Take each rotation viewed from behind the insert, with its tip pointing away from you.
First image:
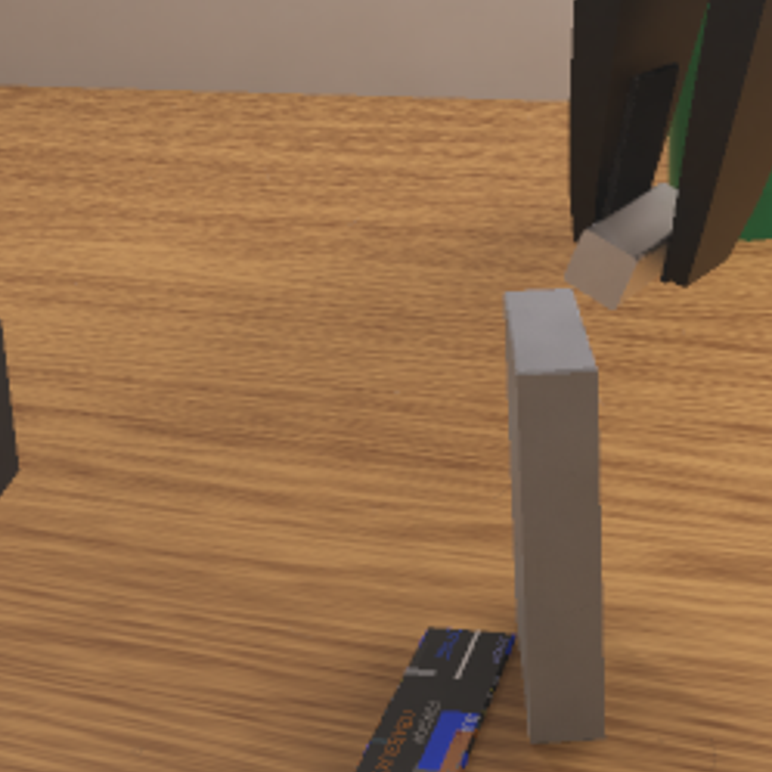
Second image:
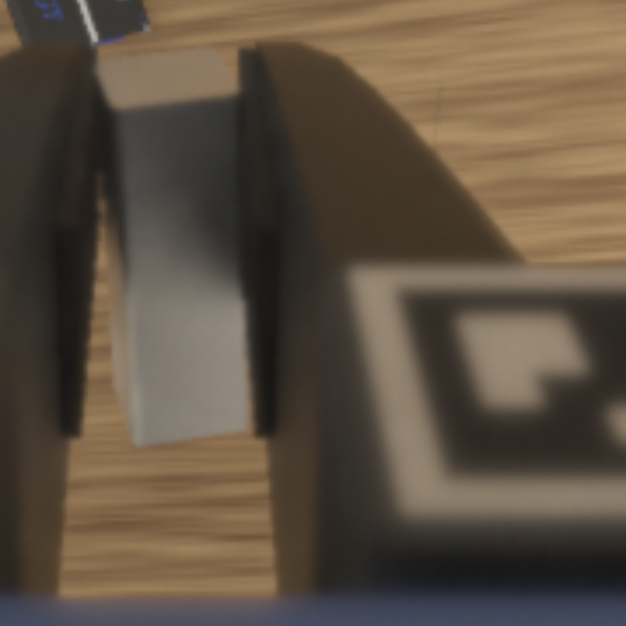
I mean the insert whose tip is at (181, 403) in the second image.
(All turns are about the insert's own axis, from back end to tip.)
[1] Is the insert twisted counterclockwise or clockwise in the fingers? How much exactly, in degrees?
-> Counterclockwise, 11.6°
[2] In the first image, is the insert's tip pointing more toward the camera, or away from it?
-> Toward
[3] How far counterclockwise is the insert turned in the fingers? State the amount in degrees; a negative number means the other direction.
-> +11.6
